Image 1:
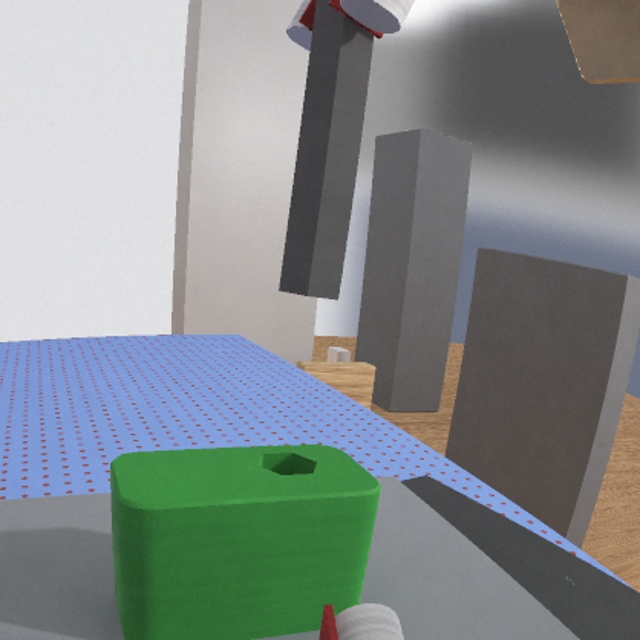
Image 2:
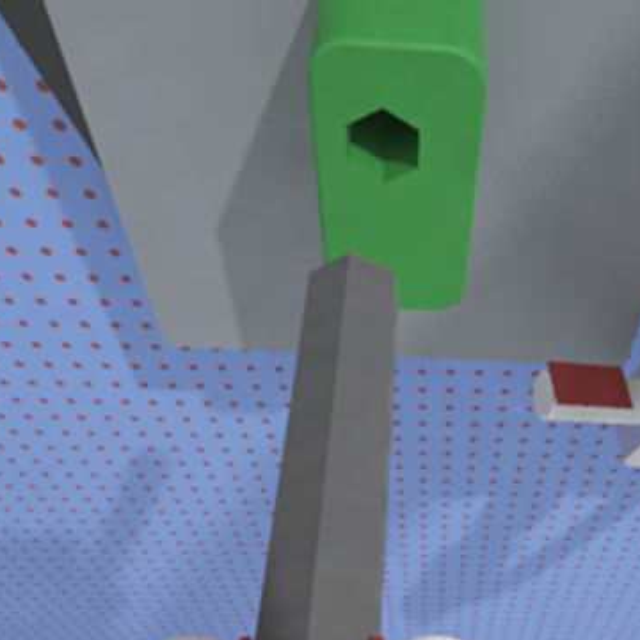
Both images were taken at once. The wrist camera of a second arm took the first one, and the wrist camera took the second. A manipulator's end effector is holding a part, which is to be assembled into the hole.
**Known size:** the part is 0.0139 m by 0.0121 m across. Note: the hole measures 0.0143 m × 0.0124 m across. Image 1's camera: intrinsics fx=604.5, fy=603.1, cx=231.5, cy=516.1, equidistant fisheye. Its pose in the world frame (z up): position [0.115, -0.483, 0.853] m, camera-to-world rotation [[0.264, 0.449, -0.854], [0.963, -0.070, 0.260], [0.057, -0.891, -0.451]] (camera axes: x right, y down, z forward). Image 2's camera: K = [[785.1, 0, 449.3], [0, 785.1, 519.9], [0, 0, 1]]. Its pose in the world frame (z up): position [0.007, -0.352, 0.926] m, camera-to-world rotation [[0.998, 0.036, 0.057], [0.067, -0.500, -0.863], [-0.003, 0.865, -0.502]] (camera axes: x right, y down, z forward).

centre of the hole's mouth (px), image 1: [287, 463]
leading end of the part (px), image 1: [309, 294]
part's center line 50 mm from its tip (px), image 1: [340, 65]
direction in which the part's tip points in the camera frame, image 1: [-0.11, 0.89, 0.43]
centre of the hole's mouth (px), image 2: [382, 147]
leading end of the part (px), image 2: [354, 292]
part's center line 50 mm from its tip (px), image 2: [324, 601]
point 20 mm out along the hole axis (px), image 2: [376, 227]
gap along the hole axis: 36.8 mm
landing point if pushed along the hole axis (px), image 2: [368, 133]
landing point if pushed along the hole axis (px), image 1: [293, 459]

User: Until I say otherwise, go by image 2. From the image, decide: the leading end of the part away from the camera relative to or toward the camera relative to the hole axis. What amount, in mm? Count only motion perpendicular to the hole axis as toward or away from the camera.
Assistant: toward, 2.1 mm

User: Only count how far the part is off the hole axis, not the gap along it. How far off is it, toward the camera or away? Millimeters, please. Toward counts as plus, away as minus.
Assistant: +2.1 mm

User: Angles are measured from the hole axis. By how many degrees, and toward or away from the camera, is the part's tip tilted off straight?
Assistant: 3 degrees, away from the camera.

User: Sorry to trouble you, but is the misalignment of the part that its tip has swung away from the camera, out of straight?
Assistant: Yes
